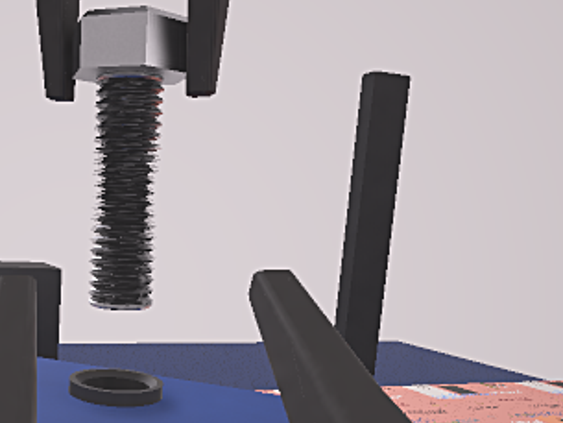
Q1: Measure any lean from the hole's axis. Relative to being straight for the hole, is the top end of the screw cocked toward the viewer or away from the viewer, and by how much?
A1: Toward the viewer, 3°
